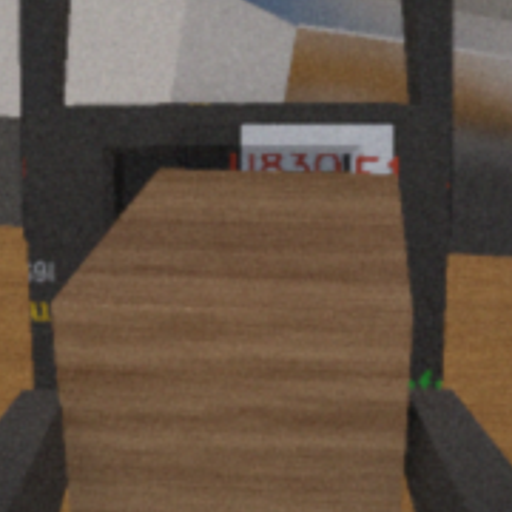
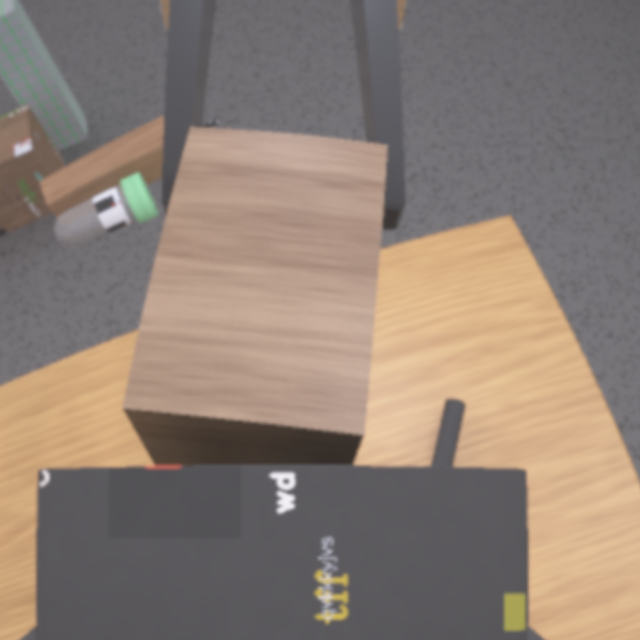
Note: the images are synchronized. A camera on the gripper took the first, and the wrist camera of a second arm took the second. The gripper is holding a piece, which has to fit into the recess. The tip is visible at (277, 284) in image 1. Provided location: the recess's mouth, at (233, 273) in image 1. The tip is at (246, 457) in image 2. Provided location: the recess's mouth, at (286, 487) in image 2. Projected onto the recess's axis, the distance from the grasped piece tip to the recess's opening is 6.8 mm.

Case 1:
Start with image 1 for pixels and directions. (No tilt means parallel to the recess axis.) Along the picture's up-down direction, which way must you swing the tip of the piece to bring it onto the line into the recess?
Downward
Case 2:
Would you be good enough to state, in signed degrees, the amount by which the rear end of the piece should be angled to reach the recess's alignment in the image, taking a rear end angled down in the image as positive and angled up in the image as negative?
-9°
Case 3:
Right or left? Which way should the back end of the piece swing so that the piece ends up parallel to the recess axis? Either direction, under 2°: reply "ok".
right
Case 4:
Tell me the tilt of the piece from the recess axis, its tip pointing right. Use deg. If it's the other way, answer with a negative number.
+7
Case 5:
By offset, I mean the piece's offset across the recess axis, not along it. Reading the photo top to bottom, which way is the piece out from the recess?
Toward the bottom
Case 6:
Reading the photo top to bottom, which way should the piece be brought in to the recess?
Toward the top
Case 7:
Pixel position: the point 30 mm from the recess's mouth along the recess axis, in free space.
(232, 303)
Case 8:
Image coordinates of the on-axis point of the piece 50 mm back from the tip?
(250, 391)
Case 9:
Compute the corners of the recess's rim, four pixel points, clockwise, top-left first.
(112, 155), (352, 154), (349, 386), (118, 387)
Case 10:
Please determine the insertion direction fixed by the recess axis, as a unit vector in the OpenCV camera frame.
[0.01, -0.16, 0.99]
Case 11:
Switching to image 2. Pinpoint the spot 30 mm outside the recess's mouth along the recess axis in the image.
(286, 356)
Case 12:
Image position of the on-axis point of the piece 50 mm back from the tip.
(274, 268)
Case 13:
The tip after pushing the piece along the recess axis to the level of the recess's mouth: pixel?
(246, 488)
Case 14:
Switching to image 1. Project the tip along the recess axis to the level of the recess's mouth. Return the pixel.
(275, 278)
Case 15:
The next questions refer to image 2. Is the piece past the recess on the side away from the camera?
Yes
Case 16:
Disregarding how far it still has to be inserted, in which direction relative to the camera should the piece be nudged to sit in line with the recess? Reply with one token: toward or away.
toward
